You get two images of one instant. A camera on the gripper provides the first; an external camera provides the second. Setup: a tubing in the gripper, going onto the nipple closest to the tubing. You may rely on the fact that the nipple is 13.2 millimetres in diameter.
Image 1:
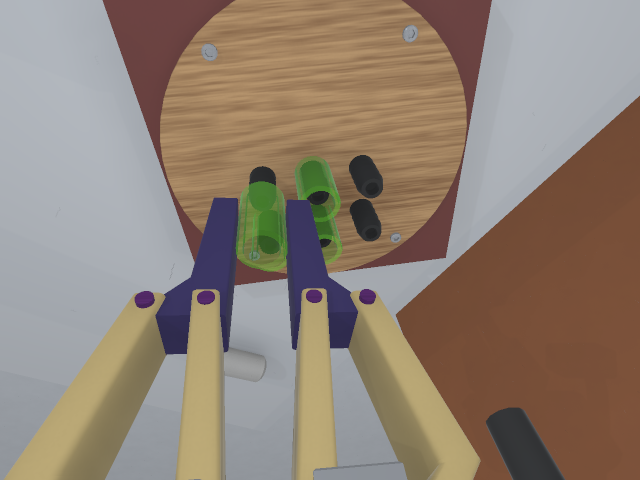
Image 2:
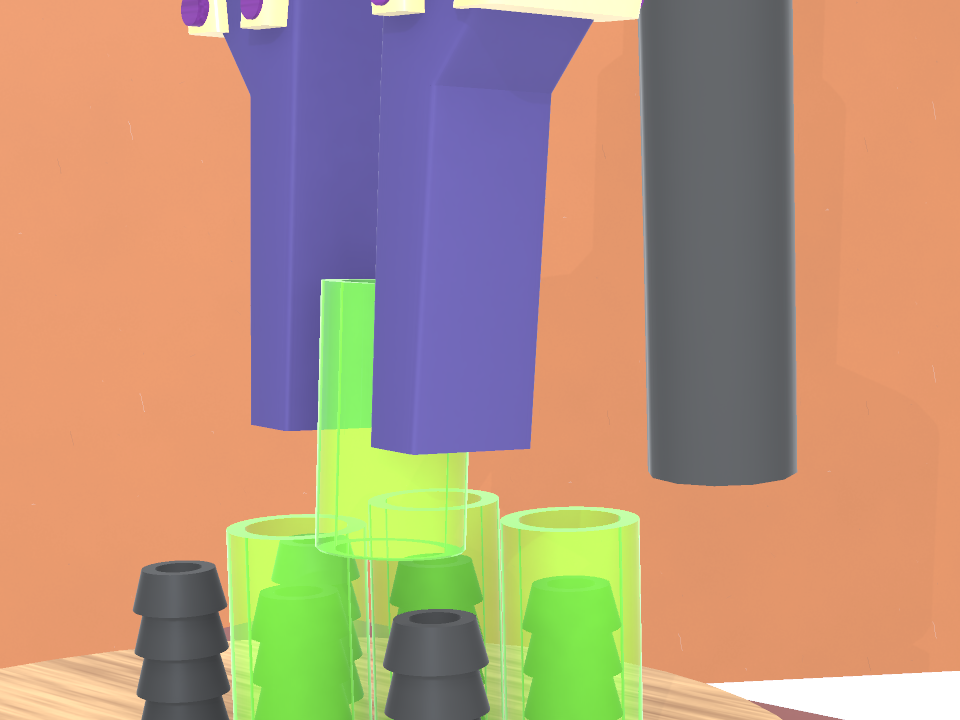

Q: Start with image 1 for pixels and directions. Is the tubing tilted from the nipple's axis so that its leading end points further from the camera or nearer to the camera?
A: Nearer

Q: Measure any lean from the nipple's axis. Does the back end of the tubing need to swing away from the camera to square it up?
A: No

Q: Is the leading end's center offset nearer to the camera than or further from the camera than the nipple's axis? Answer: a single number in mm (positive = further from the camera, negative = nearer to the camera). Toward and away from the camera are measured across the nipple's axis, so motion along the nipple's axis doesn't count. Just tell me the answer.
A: -6
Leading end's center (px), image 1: (262, 200)
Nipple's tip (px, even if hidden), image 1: (262, 201)
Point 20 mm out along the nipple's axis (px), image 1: (262, 225)
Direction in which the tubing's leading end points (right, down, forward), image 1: [-0.11, -0.64, 0.76]
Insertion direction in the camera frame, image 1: [-0.12, -0.58, 0.80]
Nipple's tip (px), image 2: (434, 618)
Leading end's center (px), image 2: (390, 549)
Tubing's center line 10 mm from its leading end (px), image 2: (392, 467)
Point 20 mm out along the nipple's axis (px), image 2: (430, 458)
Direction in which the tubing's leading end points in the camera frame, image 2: [-0.03, 1.00, 0.07]
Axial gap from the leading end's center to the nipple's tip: 10 mm
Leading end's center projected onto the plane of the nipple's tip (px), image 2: (392, 625)
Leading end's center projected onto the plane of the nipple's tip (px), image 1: (262, 189)
